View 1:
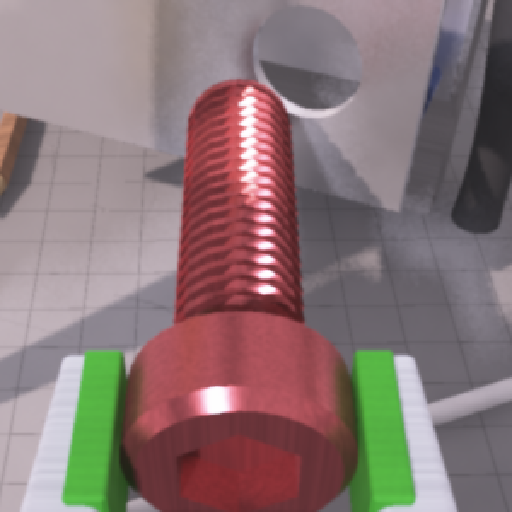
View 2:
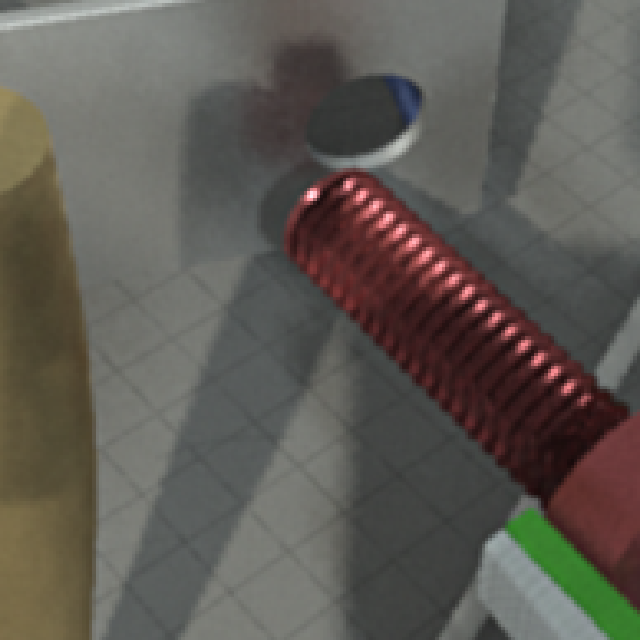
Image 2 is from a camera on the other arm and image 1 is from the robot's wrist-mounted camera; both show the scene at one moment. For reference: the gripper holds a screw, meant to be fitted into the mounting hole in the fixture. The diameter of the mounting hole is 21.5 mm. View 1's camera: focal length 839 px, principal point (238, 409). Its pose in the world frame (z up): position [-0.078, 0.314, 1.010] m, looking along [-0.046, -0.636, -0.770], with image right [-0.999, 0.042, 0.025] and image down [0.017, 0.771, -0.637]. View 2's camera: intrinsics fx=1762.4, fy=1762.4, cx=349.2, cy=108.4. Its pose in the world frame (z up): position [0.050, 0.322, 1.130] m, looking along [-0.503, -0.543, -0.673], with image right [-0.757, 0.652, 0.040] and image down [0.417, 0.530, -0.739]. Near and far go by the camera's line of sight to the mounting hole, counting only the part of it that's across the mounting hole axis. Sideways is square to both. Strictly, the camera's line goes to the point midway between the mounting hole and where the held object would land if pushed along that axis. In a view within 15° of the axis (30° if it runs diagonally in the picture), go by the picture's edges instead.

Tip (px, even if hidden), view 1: (238, 124)
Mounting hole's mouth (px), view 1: (306, 64)
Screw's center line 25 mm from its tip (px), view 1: (238, 206)
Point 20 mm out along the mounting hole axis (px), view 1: (268, 118)
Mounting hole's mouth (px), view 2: (366, 123)
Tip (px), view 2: (328, 213)
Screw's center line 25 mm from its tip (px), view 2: (425, 306)
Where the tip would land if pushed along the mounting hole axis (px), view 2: (311, 172)
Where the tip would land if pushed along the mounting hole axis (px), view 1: (257, 99)

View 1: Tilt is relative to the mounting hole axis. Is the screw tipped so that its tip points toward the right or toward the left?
Its tip points toward the left.

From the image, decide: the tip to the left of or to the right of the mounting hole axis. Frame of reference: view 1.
Left

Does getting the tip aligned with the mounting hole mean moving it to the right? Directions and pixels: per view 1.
Yes

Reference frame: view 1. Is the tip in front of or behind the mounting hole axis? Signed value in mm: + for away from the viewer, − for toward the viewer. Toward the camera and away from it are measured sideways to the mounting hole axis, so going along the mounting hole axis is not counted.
+12.6

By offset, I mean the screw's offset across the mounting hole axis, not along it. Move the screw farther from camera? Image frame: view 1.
No
